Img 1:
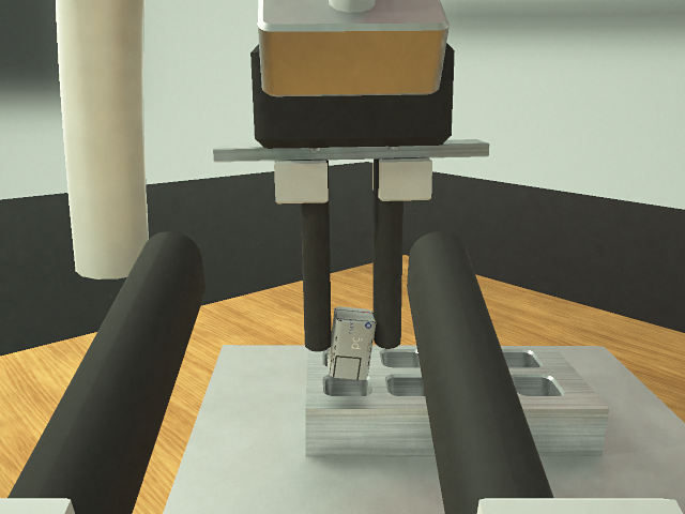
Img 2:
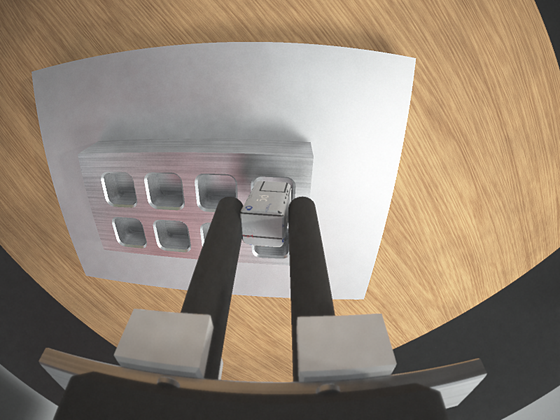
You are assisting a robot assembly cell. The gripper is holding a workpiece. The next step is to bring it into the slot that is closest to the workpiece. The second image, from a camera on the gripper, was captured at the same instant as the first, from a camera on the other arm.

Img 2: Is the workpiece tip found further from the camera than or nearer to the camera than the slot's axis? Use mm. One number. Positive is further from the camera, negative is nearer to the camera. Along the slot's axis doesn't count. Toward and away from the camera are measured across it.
-4.1
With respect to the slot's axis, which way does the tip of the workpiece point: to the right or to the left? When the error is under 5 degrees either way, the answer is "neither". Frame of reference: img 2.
right
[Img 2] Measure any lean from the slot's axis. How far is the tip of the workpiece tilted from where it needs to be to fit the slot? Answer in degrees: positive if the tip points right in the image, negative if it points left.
+6.3°
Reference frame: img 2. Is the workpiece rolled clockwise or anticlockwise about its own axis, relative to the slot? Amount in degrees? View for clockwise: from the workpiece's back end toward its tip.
anticlockwise, 2.3 degrees
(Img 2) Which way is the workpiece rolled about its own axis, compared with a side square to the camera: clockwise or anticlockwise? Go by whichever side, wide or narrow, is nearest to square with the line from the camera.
anticlockwise
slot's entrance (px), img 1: (347, 384)
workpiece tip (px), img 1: (347, 370)
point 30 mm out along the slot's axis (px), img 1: (348, 329)
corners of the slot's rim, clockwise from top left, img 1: (325, 374), (367, 375), (370, 395), (325, 395)
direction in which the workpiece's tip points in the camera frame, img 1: [-0.13, 0.95, 0.28]
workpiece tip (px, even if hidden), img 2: (273, 198)
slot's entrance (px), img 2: (272, 196)
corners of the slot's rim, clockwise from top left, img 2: (253, 177), (293, 179), (291, 214), (253, 212)
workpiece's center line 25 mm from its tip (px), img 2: (263, 223)
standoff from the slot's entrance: 9.7 mm
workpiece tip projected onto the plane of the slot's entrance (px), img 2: (274, 189)
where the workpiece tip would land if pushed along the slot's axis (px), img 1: (346, 388)
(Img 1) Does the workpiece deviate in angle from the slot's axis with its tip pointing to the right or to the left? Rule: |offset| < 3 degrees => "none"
left
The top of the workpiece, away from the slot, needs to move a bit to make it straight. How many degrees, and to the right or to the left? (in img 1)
6.3° to the left
